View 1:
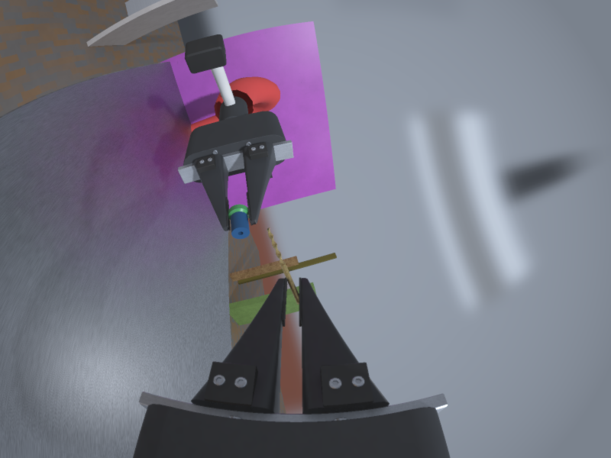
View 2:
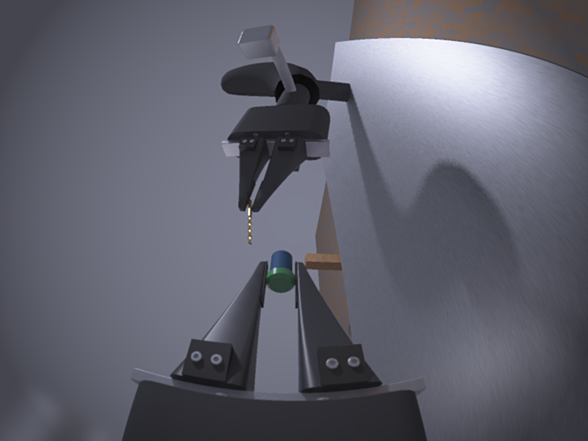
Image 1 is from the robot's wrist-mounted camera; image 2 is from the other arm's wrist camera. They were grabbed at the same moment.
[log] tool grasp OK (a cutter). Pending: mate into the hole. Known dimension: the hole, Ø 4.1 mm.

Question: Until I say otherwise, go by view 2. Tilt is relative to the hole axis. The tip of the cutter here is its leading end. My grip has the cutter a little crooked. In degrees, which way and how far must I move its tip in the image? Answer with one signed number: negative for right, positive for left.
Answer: 9°
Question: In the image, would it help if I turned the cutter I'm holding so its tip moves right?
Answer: No
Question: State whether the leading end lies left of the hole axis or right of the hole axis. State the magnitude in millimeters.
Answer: Left, 22 mm
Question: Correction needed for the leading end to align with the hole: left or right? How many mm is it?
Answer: Right, 22 mm
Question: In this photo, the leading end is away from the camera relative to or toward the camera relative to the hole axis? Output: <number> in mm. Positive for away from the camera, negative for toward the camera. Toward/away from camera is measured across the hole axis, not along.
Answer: -3
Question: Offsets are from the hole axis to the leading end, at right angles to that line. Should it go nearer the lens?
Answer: No
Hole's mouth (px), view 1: (240, 233)
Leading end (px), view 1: (268, 229)
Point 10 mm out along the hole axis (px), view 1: (241, 244)
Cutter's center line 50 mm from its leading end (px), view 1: (293, 288)
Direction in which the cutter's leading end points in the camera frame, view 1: [-0.38, -0.70, 0.60]
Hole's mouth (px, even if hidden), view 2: (281, 258)
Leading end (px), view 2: (250, 243)
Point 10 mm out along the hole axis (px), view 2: (282, 249)
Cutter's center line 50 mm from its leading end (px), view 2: (250, 206)
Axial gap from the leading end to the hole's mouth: 7 mm
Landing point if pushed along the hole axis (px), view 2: (248, 250)
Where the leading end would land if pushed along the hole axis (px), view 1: (266, 221)
